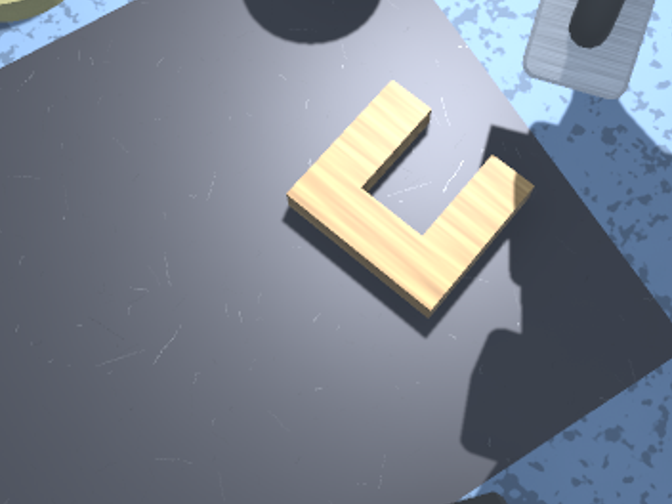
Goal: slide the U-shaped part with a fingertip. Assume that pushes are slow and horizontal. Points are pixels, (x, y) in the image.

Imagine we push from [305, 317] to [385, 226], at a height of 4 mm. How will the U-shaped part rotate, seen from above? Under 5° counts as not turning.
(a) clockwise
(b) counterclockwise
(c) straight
c
